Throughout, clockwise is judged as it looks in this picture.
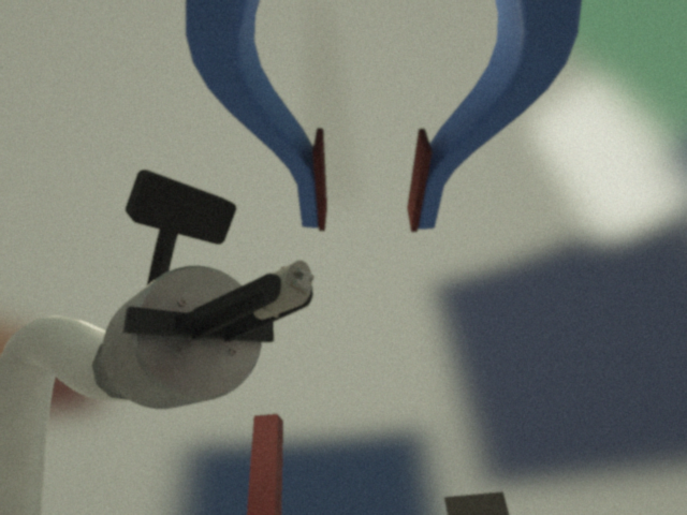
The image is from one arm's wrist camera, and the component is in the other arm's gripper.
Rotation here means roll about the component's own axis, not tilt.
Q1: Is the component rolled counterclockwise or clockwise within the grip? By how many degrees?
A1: clockwise, 19.0°
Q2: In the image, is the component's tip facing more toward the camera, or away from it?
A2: toward
